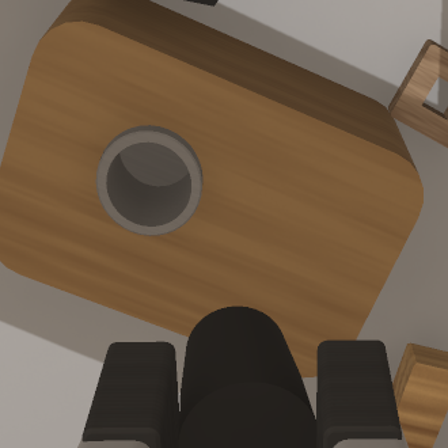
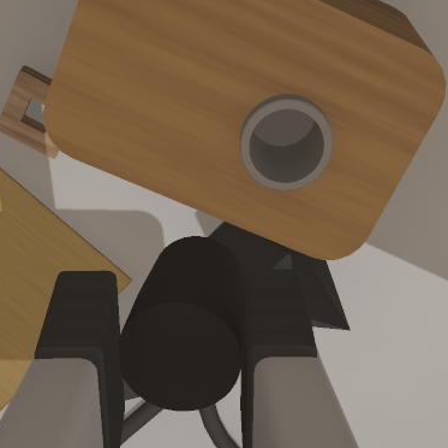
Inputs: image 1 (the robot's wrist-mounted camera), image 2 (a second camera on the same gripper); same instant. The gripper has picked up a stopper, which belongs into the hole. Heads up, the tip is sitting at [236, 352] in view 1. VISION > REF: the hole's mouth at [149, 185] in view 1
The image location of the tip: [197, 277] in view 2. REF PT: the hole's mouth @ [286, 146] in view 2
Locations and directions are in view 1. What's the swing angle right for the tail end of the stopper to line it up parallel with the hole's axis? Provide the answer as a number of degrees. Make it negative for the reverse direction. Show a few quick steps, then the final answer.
Tip at [236, 352]
20 mm back along its center line: [244, 413]
If it were straight, that would be at [235, 413]
The difference has a component of 9.3 px right
At about 6.79 px/mm, that's 9.3 / 6.79 = 1.4 mm
Its tail end leans asin(1.4 / 20) = 4° that way, so its tip points left
Answer: -4
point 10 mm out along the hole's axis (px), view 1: [145, 199]
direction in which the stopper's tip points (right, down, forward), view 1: [-0.08, -0.55, 0.83]
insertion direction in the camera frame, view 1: [-0.01, -0.55, 0.84]
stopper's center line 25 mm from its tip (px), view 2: [181, 345]
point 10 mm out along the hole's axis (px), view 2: [288, 160]
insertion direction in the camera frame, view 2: [0.04, -0.55, 0.83]
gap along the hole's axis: 80.5 mm
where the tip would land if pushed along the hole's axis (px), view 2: [208, 137]
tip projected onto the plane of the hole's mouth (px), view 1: [237, 194]
